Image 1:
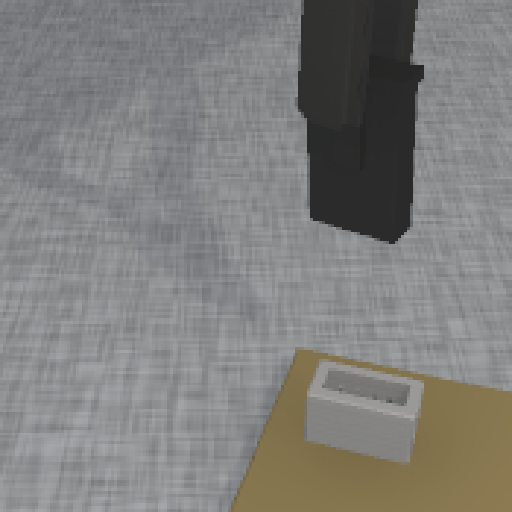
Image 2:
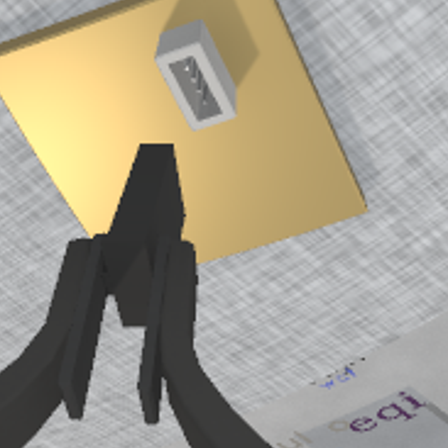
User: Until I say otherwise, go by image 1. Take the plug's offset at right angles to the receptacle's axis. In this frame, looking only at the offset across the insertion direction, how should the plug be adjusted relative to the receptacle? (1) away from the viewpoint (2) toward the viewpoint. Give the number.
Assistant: 1

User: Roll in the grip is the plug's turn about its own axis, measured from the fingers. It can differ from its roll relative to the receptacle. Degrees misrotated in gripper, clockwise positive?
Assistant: -4°

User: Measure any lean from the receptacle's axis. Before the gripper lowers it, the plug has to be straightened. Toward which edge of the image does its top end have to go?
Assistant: Right

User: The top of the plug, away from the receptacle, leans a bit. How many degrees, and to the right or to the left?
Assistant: 4° to the left

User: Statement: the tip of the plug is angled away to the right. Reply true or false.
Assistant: true

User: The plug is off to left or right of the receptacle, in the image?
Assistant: Left

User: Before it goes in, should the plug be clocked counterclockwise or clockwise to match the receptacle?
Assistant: counterclockwise
